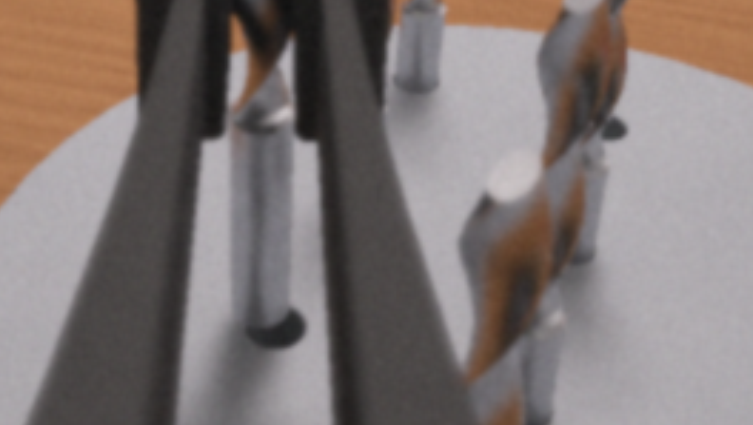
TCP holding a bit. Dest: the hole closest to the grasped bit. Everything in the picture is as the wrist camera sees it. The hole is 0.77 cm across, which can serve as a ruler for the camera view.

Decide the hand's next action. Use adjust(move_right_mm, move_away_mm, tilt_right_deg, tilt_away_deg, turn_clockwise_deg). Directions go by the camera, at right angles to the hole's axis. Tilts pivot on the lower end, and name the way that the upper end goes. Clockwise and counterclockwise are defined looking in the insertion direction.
adjust(2.1, -1.1, 1, 6, 0)
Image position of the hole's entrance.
(275, 325)
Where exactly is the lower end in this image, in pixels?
(260, 308)
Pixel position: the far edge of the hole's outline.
(276, 303)
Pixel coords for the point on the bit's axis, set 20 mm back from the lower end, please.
(260, 193)
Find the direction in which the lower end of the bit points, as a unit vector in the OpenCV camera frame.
[-0.01, 0.85, 0.53]
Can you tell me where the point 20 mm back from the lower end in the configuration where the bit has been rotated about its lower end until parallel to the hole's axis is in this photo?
(264, 180)
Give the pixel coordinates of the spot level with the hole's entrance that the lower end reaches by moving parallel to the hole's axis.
(259, 318)
